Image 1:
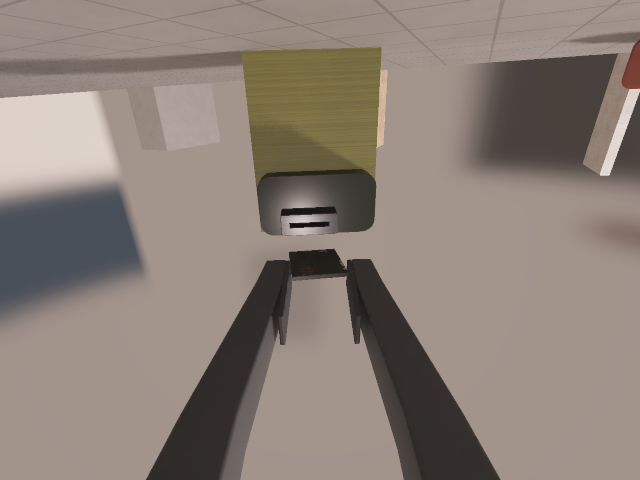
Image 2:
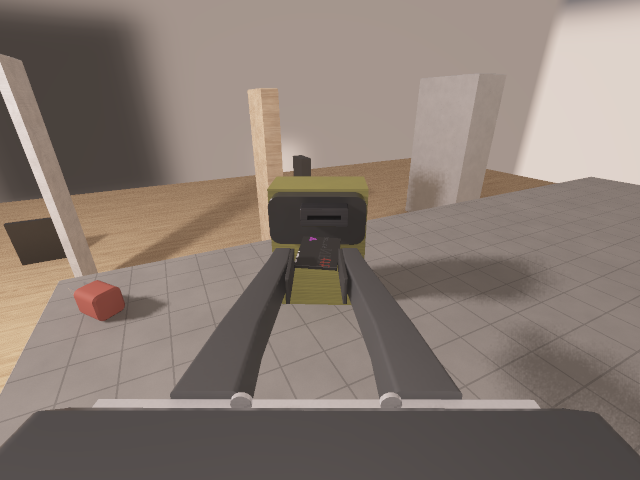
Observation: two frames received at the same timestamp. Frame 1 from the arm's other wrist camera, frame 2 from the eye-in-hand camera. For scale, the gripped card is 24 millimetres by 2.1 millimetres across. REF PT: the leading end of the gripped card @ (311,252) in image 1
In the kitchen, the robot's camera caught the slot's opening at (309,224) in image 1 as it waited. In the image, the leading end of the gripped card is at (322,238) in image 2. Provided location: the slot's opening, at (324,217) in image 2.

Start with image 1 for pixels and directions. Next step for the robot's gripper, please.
Tilt the gripped card's rear end 5.2° to the left and 6.1° away from the viewer, pivoting on its leading end. Then push it straight in.

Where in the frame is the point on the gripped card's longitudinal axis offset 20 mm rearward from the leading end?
(316,266)

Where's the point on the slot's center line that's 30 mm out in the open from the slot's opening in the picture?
(311,244)

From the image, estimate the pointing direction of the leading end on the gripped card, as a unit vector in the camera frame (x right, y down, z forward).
[-0.13, -0.31, 0.94]

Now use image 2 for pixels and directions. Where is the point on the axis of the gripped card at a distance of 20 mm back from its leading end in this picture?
(317,255)

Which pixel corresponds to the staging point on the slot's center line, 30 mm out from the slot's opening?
(322,233)

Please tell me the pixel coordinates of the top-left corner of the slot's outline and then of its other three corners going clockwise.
(307,215), (341,215), (341,220), (307,219)

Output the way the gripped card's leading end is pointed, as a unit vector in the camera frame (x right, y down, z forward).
[0.14, -0.52, 0.84]

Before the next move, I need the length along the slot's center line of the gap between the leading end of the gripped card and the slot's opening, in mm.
39.0

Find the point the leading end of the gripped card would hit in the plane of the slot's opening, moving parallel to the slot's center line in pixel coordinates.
(324,217)

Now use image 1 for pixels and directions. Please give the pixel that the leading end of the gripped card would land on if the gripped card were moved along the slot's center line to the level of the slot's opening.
(309,225)
